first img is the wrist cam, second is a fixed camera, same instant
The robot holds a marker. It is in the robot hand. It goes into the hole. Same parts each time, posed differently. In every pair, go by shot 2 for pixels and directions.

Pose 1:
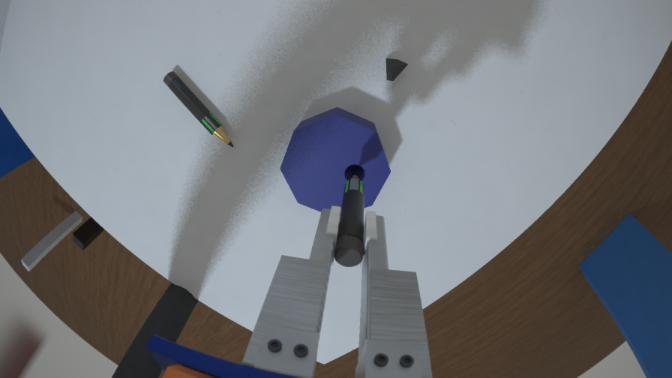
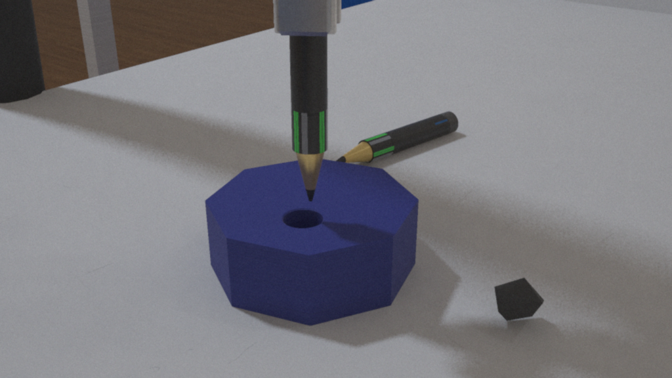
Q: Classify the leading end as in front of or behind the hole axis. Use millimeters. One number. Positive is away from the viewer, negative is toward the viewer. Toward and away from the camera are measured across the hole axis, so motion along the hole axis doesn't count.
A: -0.5
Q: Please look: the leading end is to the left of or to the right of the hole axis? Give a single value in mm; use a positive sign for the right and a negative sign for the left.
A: 3.2
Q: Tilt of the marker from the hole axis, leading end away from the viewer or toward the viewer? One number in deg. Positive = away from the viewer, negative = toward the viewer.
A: -2
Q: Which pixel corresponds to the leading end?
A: (310, 200)
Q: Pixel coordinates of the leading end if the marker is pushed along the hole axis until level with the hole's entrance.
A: (311, 218)
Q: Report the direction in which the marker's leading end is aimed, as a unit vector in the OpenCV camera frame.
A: [0.00, 0.92, 0.40]

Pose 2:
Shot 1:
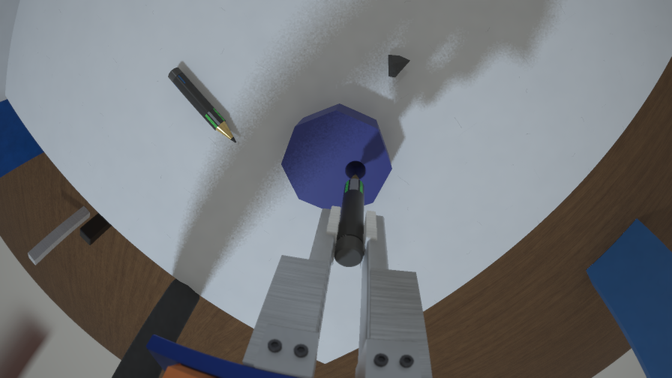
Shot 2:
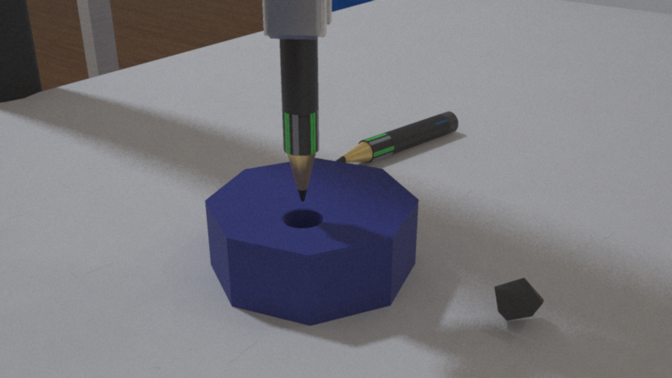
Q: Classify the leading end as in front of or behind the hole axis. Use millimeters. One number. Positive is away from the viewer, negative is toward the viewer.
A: 0.0
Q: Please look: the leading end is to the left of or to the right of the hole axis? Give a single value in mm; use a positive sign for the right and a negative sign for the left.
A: 0.0
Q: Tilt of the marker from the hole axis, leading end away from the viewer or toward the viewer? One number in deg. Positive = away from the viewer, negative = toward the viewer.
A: 0
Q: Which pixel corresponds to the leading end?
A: (302, 200)
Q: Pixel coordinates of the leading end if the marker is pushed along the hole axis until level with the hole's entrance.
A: (303, 217)
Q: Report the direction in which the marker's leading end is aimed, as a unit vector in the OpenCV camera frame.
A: [0.00, 0.90, 0.44]

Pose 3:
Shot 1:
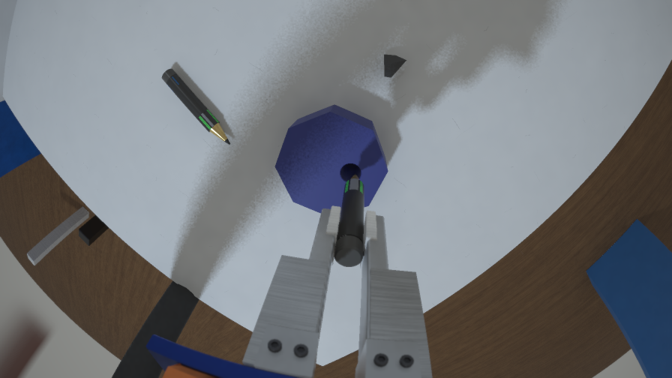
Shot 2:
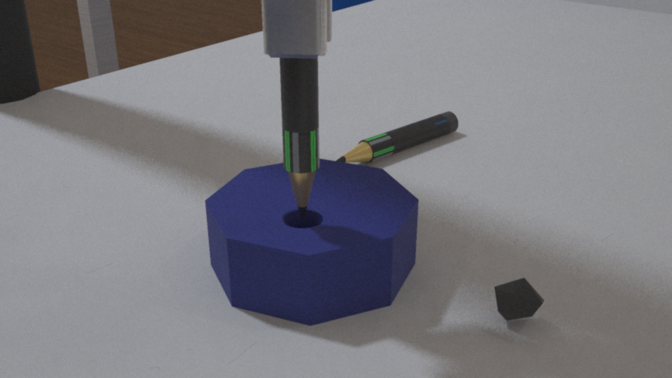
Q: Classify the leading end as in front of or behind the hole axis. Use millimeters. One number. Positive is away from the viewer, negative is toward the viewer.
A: -3.8
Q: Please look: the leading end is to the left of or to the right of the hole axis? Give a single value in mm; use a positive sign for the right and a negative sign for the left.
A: -0.1
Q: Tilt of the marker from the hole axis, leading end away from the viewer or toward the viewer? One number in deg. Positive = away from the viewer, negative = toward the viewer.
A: 0
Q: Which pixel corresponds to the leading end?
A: (302, 217)
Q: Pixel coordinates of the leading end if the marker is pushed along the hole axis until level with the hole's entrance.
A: (302, 222)
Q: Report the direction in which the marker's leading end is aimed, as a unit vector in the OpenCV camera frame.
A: [0.00, 0.90, 0.44]
